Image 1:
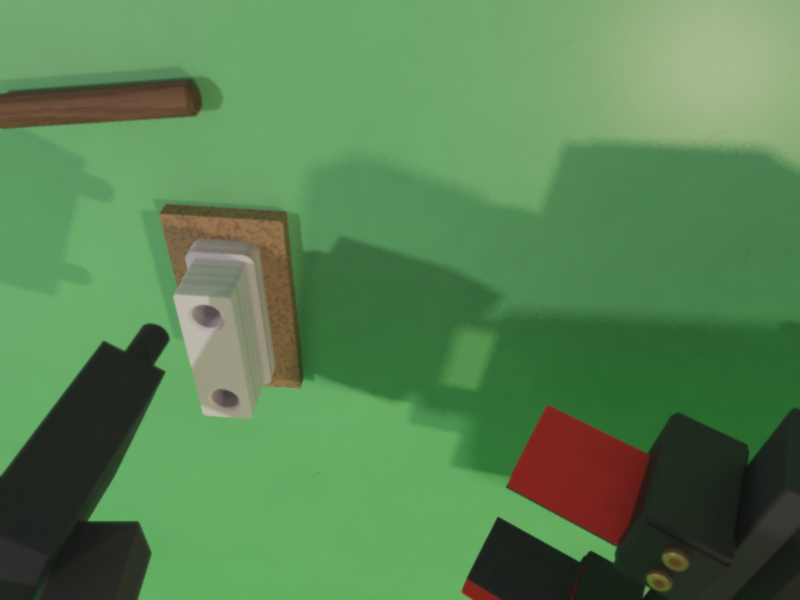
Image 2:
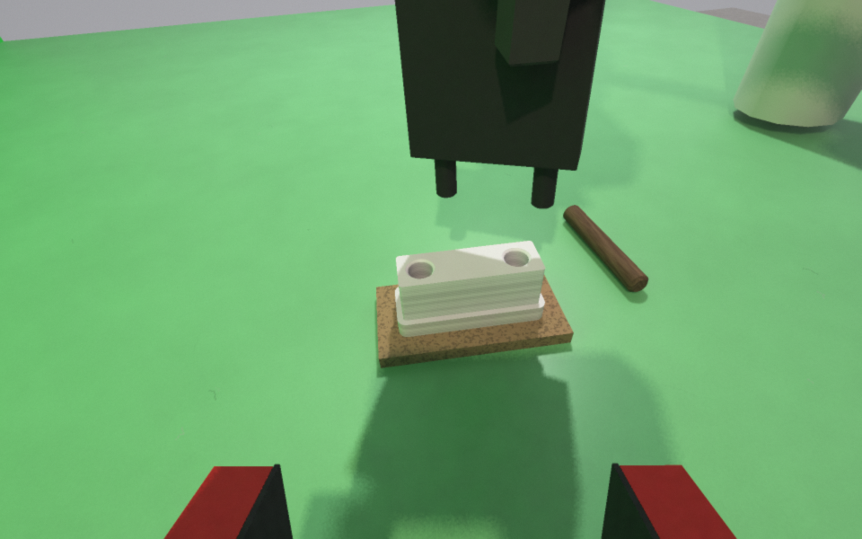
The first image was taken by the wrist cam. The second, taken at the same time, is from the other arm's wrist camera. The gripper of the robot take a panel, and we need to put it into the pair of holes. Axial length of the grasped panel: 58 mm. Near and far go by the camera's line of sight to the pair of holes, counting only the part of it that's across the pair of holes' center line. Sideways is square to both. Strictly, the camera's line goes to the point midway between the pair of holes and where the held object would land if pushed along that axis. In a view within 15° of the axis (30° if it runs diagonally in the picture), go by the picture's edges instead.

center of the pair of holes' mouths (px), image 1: [215, 361]
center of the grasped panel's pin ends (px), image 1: [140, 369]
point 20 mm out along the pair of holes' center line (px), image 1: [192, 418]
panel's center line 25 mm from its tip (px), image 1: [86, 450]
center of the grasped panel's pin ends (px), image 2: [492, 199]
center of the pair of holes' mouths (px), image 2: [468, 262]
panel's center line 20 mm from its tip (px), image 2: [494, 137]
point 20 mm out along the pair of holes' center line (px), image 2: [469, 210]
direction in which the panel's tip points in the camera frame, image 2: [0.07, 0.80, 0.59]
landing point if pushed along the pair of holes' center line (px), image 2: [490, 234]
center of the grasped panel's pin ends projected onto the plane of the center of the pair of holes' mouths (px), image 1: [160, 330]
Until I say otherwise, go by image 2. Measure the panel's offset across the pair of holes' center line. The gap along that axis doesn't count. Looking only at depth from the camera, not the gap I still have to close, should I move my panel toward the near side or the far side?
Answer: Toward the near side.
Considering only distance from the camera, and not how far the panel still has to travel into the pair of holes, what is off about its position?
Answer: It is too far from the camera
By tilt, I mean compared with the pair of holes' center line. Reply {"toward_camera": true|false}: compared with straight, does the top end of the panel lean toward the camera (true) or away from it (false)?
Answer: {"toward_camera": false}
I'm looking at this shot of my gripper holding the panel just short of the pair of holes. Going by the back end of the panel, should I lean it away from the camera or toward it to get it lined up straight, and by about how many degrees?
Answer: Toward the camera, 5.5°
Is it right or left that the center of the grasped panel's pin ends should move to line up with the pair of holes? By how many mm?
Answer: left, 7 mm
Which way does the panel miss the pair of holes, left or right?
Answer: right
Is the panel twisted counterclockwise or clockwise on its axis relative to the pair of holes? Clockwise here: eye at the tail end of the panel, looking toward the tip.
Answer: clockwise
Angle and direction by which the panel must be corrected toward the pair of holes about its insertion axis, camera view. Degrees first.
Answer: 28.3° counterclockwise
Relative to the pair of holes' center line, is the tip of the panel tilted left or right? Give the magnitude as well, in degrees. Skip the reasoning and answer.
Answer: right, 1.8 degrees
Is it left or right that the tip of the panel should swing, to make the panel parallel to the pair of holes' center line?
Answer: left
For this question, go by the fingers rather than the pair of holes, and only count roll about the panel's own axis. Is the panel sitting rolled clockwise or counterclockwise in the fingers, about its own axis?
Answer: clockwise
